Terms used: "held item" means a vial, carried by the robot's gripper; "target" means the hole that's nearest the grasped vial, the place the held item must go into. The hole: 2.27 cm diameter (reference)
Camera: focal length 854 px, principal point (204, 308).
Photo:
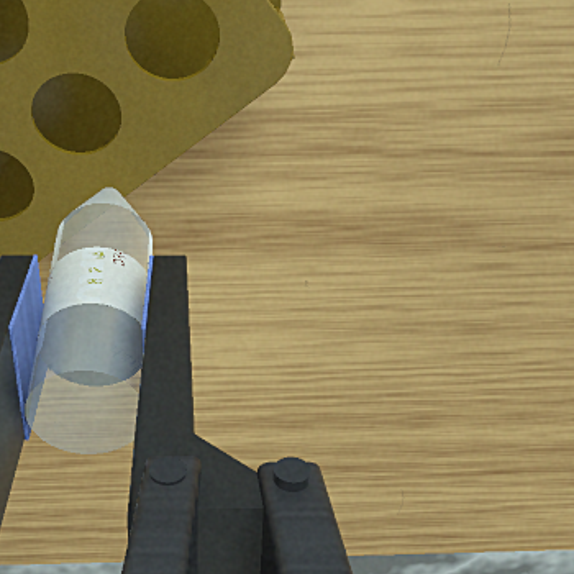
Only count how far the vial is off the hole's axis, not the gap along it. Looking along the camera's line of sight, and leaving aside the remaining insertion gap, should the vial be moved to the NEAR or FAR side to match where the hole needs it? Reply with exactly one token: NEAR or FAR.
NEAR
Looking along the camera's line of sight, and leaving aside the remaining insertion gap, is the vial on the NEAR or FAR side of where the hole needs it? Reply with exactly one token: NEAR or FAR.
FAR
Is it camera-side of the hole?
No.
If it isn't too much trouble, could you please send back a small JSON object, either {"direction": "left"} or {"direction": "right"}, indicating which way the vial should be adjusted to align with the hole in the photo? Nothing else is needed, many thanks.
{"direction": "left"}
